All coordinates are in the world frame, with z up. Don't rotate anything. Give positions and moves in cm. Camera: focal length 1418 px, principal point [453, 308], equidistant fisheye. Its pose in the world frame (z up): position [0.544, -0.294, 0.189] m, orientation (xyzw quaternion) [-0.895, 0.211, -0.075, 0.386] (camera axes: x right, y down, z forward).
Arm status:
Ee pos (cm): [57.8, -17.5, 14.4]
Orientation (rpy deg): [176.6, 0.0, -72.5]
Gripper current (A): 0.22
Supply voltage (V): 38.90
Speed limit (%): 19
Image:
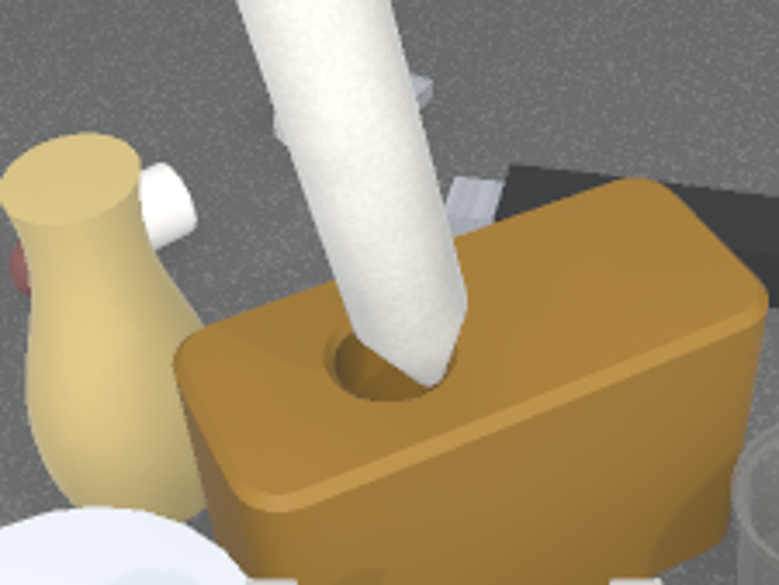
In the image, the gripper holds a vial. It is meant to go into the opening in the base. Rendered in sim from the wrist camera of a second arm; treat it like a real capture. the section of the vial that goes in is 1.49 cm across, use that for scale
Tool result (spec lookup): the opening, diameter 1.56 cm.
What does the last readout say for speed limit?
19%

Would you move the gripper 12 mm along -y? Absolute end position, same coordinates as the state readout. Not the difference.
[57.8, -18.7, 14.4]

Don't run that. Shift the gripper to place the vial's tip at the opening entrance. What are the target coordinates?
[57.5, -16.8, 14.3]
